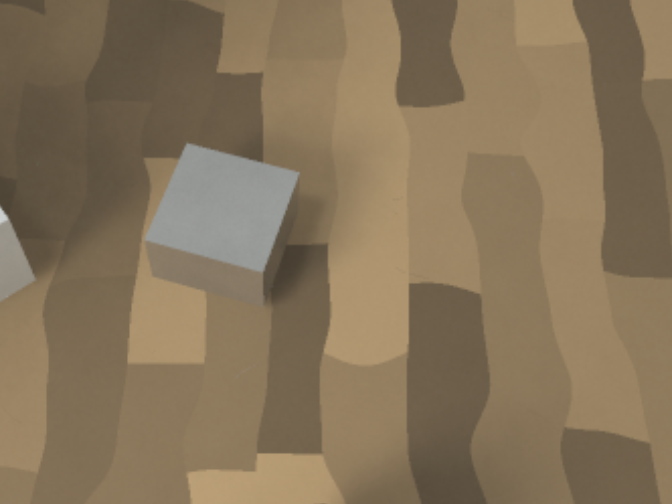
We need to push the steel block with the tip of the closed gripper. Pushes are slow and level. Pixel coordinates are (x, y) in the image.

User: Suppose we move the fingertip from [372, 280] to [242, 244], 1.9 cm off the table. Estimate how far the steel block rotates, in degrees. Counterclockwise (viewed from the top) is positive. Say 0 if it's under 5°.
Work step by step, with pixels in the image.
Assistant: In the image, it goes mostly left.
The center of mass is at [225, 225]. Projected to the push's height, it's at [224, 218].
The push's line passes below the center of mass.
Pushing left, below the center of mass, turns it clockwise.
Answer: -28
